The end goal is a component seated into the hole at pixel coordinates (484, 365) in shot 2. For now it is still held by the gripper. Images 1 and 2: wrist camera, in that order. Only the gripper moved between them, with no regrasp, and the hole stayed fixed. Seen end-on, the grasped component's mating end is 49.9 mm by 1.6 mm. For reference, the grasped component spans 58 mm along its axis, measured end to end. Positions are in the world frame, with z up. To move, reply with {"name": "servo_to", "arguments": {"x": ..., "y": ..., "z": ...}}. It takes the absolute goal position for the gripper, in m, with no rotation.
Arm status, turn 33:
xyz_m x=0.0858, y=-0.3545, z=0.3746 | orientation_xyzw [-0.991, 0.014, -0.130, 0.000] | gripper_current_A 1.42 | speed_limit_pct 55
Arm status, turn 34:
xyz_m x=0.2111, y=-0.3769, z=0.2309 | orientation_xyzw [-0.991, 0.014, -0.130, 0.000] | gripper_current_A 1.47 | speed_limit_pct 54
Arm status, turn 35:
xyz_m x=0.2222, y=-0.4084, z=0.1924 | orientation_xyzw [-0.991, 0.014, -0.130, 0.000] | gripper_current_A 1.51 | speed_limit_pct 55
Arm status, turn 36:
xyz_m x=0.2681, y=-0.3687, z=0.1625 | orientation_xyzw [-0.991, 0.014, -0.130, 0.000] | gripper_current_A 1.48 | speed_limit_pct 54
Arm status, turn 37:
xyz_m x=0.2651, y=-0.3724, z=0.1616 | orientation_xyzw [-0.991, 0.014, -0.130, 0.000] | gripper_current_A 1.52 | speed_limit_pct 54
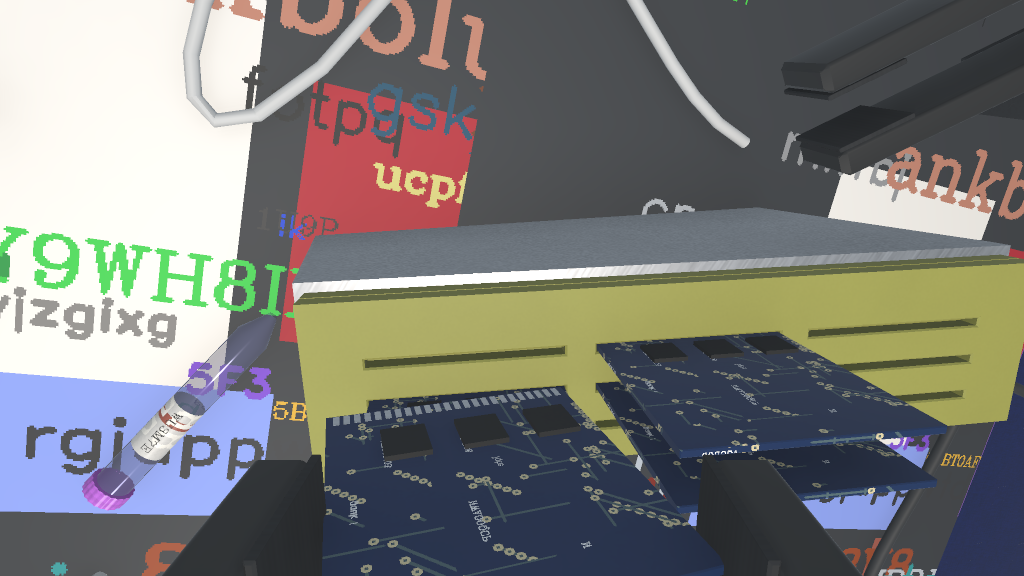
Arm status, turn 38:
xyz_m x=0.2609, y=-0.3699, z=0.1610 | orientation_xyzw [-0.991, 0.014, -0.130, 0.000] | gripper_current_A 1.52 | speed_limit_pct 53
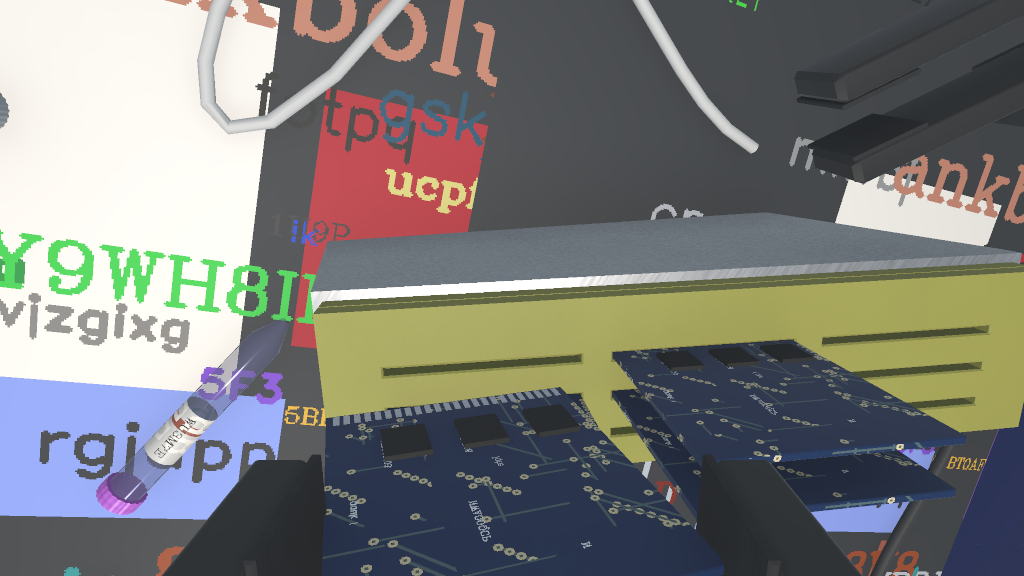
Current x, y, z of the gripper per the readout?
x=0.2609, y=-0.3699, z=0.1610
